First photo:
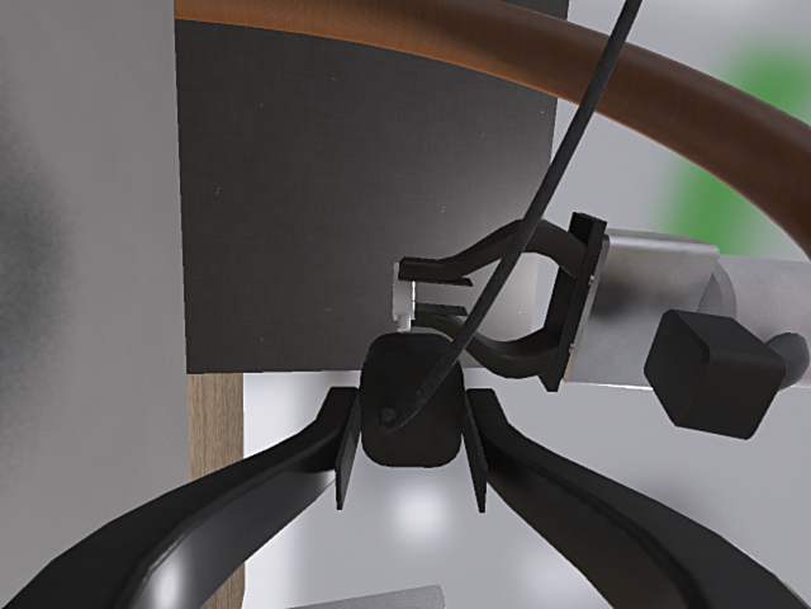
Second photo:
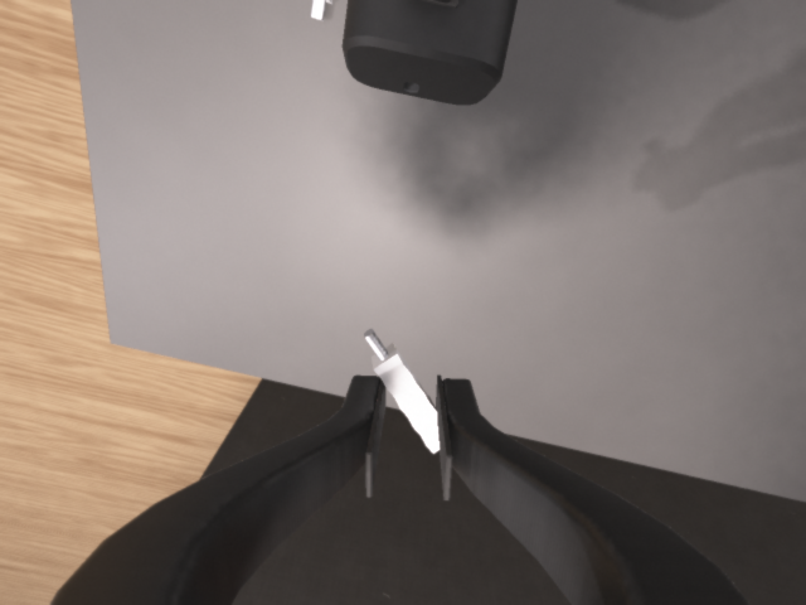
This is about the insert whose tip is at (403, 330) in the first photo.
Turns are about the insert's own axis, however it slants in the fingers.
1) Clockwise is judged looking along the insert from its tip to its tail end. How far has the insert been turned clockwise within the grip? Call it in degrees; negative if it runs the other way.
-11
